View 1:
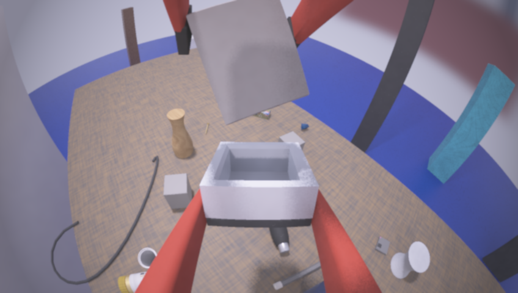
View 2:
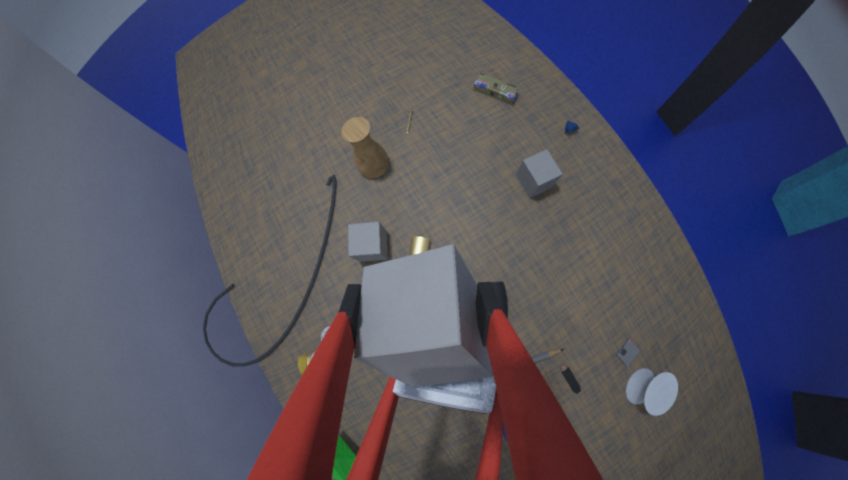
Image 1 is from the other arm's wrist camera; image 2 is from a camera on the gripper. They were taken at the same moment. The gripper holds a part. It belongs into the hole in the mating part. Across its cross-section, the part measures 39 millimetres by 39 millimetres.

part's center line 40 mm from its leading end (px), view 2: [414, 310]
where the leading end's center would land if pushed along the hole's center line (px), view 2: [450, 359]
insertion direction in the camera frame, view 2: [0.09, 0.57, 0.82]
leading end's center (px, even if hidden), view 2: [449, 343]
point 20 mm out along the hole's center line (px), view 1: [259, 126]
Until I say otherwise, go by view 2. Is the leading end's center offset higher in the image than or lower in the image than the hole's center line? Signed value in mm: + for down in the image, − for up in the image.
+2.2
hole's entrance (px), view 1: [259, 159]
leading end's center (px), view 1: [259, 104]
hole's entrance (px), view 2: [452, 355]
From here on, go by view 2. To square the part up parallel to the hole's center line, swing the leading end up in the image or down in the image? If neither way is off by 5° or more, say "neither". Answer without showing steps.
neither
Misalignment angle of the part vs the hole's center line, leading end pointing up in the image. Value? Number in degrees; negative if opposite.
-3
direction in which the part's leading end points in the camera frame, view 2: [0.39, 0.57, 0.72]
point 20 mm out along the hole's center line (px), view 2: [451, 346]
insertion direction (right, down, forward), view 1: [0.00, 0.92, 0.38]
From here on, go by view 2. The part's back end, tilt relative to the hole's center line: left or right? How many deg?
left, 18°
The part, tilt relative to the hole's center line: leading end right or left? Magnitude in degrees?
right, 18°
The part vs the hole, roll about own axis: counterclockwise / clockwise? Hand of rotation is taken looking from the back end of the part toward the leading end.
counterclockwise
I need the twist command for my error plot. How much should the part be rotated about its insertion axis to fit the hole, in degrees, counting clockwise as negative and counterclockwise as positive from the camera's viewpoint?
-14°
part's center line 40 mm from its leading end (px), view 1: [233, 30]
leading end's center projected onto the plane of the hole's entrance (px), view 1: [258, 161]
